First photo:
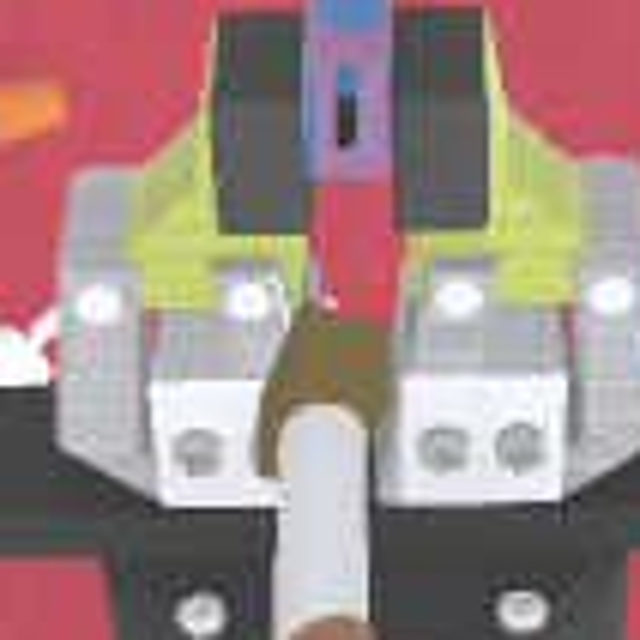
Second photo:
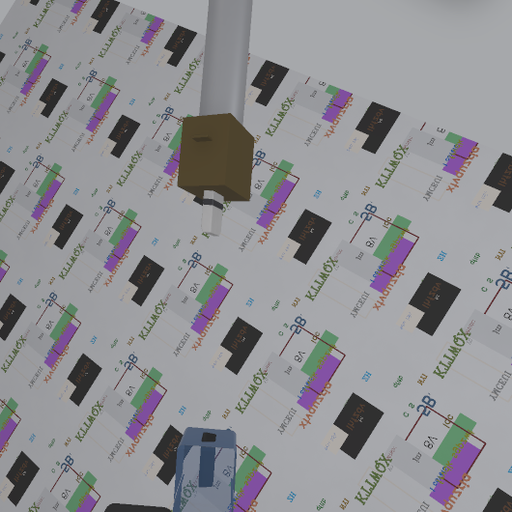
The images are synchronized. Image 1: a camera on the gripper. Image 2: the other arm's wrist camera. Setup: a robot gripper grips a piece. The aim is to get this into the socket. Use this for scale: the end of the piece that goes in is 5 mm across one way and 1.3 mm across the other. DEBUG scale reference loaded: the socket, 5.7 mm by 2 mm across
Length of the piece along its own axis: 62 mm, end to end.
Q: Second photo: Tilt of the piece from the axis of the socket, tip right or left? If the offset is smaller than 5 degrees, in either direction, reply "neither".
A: neither
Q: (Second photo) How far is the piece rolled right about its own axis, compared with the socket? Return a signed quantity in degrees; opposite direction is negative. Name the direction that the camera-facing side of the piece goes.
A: -21
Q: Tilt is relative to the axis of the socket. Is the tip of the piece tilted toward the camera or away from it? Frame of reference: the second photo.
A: away
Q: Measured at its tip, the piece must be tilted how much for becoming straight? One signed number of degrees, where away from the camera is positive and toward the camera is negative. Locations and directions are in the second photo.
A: -2°
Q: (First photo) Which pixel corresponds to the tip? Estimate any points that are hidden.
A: (323, 318)
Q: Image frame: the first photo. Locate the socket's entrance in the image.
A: (346, 121)
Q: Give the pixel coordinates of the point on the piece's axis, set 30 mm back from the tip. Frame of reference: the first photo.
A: (321, 563)
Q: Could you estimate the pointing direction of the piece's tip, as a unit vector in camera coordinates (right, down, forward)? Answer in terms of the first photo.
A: [0.00, -0.72, 0.69]
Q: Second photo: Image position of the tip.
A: (211, 234)
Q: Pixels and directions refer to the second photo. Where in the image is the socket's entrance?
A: (209, 437)
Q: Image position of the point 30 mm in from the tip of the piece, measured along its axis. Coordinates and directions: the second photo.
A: (227, 35)
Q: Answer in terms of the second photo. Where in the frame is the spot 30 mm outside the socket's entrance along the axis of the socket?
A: (222, 229)
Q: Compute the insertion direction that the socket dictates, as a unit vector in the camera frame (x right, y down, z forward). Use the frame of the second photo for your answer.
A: [-0.07, 0.99, -0.12]
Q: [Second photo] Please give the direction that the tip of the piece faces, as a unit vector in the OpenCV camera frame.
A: [-0.08, 0.99, -0.07]
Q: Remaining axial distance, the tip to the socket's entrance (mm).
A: 29 mm
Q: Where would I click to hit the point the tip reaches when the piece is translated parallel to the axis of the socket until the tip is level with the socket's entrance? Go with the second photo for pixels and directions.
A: (198, 439)
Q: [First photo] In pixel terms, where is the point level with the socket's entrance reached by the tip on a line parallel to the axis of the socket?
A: (330, 141)
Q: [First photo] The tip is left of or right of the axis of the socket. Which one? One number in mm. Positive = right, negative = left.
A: -1
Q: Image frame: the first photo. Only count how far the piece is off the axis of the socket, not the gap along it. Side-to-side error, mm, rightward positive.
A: -1 mm
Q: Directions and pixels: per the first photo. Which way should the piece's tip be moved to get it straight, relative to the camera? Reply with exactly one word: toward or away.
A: away
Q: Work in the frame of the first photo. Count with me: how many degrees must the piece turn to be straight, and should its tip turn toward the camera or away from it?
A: 2 degrees, away from the camera.
